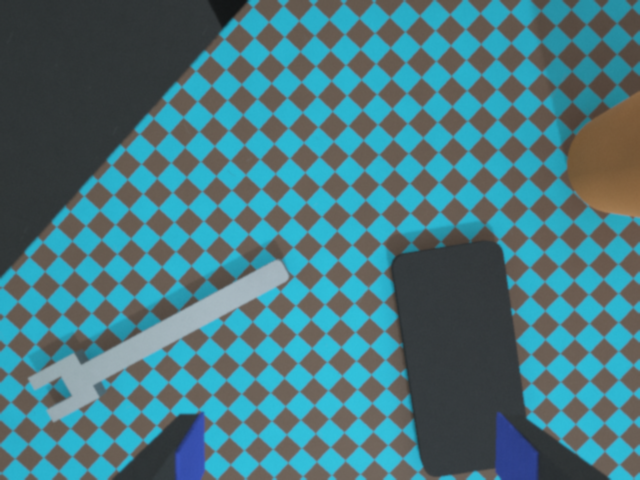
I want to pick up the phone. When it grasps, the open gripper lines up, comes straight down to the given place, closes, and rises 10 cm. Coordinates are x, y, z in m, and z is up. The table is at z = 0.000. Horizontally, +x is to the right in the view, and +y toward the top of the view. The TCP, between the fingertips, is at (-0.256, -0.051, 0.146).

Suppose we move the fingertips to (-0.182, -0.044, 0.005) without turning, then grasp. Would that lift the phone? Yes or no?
Yes

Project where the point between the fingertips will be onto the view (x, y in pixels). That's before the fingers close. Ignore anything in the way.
(453, 300)

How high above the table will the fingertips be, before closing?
0.005 m

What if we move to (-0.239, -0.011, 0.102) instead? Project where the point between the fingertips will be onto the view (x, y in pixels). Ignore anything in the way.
(387, 263)
